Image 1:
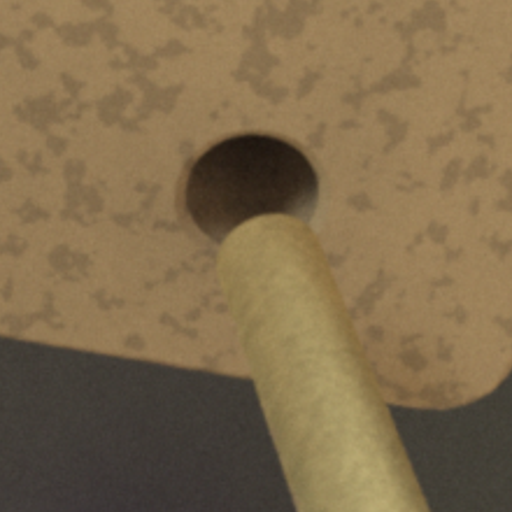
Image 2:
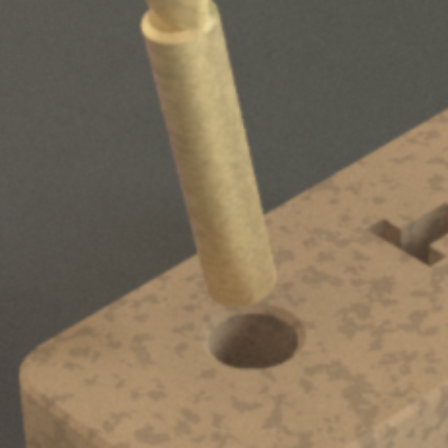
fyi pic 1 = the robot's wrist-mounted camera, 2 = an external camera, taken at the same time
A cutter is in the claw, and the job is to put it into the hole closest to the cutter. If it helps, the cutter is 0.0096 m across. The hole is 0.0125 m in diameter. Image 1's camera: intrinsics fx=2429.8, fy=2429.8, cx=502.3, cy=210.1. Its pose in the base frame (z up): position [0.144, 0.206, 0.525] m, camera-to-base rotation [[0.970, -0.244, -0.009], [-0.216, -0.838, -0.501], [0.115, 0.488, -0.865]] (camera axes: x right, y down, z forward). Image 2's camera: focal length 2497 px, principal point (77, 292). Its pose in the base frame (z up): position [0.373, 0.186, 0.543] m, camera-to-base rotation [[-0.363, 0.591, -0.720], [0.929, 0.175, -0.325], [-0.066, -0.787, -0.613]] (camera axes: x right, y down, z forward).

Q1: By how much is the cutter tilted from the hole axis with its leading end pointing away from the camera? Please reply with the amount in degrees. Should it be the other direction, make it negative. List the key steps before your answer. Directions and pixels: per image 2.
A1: If it were straight, the cutter would be seen about 52° from end-on
It's seen about 46° from end-on
Its back end leans 52 - 46 = 6° toward the camera, so its leading end points away from the camera
Answer: 6
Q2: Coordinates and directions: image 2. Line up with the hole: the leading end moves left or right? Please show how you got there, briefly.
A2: Leading end at (242, 286), hole at (253, 335)
Gap along the axis ≈ 9.0 mm
Pushed straight in, it lands at (244, 338)
Its miss has a component of 8.9 px left
Scale that way ≈ 7.25 px/mm
Offset = 8.9 / 7.25 = 1.2 mm
Answer: right
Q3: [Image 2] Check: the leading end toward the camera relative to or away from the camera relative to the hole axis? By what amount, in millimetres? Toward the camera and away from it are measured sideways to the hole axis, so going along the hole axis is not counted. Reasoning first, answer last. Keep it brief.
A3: Image 2: leading end at (242, 286), hole at (253, 335)
Image 1: leading end at (266, 253), hole at (252, 198)
Let g be the gap along the axis, d the offset away from image 2's camera, and s the offset to the right in image 2
s ≈ -1.2 mm
In image 2 it looks 6.7 mm out along the axis: 0.78 g + 0.63 d = 6.7
In image 1 it looks 1.0 mm across the axis (right is positive): -0.85 d - 0.53 s = 1.0
Solving: g = 8.9 mm, d = -0.4 mm
Answer: toward, 0.4 mm
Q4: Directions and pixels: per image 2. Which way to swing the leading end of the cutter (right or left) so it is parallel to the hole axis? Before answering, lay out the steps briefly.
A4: Leading end at (242, 286)
30 mm back along its center line: (203, 121)
If it were straight, that would be at (236, 102)
The difference has a component of 33.1 px left
At about 7.81 px/mm, that's 33.1 / 7.81 = 4.2 mm
Its back end leans asin(4.2 / 30) = 8° that way, so its leading end points right
Answer: left
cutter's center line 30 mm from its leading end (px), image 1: (341, 454)
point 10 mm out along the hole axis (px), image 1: (255, 252)
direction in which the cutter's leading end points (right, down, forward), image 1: [-0.28, -0.53, 0.80]
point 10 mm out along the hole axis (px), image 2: (251, 278)
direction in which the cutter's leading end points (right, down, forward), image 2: [0.21, 0.70, 0.68]
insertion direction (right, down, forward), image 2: [0.07, 0.79, 0.61]
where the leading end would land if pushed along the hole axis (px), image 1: (263, 205)
